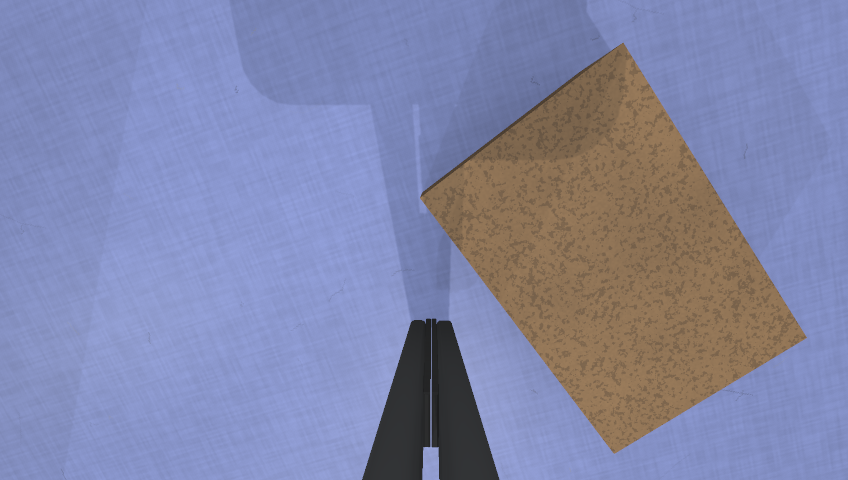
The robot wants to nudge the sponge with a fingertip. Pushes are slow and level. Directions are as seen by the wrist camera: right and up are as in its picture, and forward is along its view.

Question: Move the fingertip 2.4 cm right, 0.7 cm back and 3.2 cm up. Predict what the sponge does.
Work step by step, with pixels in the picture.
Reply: The push goes from [431, 337] to [511, 237].
In the picture, it goes mostly up.
The center of mass is at [596, 258]. Projected to the push's height, it's at [591, 255].
The push's line passes left of the center of mass.
Pushing up, left of the center of mass, turns it clockwise.
Answer: It slides, and turns clockwise by about 20° (seen from above).

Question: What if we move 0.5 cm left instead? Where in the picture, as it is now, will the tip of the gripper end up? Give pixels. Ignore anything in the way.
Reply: [416, 337]
